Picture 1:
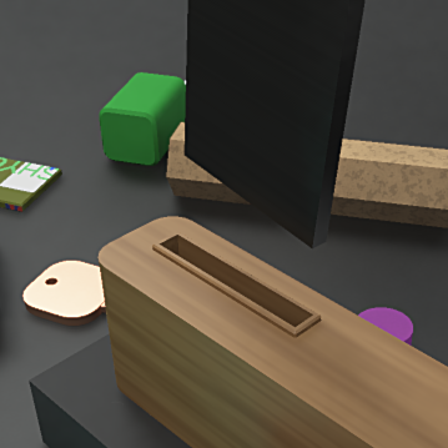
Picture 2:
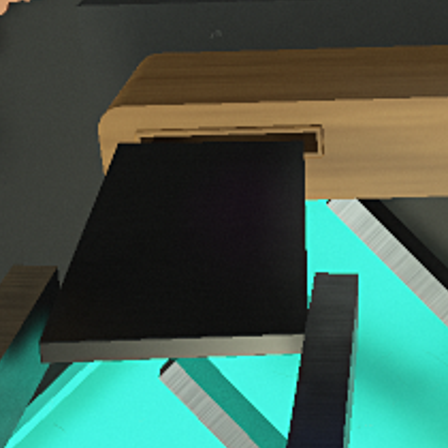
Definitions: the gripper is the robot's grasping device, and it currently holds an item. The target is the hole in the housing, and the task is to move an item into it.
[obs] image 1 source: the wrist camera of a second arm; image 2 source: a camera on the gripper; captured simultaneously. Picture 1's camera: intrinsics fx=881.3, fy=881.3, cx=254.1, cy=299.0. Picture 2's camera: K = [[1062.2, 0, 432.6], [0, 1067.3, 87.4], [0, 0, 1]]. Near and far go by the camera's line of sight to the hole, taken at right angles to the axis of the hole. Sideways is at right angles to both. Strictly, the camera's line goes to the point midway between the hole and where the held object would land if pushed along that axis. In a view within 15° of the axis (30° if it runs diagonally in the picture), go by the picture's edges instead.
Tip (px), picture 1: (251,197)
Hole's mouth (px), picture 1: (232,277)
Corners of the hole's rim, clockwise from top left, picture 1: (158,244), (177,234), (313,314), (295,327)
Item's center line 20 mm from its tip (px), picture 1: (259,107)
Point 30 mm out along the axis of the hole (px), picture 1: (228,147)
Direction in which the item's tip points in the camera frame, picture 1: [-0.07, 0.74, 0.66]
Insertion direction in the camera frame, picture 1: [0.01, 0.79, 0.62]
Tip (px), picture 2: (212,149)
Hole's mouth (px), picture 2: (229,145)
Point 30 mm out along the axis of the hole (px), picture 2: (205,205)
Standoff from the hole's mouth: 16 mm
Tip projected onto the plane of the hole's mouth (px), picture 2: (225,119)
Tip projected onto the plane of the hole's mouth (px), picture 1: (252,264)
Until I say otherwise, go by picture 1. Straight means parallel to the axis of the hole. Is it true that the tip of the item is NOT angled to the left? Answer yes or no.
no
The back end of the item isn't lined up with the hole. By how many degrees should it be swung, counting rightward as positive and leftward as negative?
-5°
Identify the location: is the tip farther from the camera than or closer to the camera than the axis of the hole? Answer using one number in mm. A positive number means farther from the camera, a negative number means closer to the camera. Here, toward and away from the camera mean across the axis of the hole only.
5
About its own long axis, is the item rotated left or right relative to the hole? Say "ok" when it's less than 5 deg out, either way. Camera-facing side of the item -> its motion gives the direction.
ok
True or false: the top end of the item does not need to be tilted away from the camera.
False
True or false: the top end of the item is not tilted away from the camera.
True
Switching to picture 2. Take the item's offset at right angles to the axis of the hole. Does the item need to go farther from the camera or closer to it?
Farther from the camera, by 5 mm.
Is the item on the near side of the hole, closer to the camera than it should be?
Yes
